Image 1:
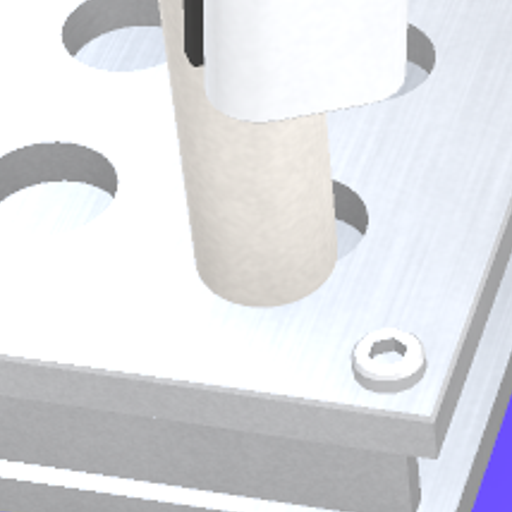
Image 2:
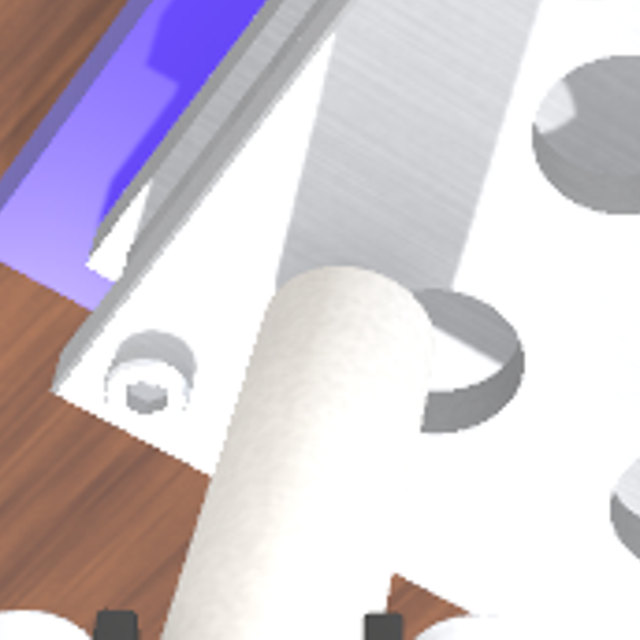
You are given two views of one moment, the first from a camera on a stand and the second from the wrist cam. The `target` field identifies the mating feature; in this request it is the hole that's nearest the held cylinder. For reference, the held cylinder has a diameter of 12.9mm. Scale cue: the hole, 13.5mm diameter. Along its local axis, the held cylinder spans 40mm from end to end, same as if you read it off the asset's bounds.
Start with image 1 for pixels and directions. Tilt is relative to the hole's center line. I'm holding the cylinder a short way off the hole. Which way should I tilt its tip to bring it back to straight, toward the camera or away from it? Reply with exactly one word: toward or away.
toward
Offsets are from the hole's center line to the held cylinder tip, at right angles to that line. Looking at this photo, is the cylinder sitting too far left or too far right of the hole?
It's sitting too far left.
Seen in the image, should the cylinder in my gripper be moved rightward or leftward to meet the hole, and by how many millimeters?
Rightward, 3.0 mm
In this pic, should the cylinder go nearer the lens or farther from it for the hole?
Farther
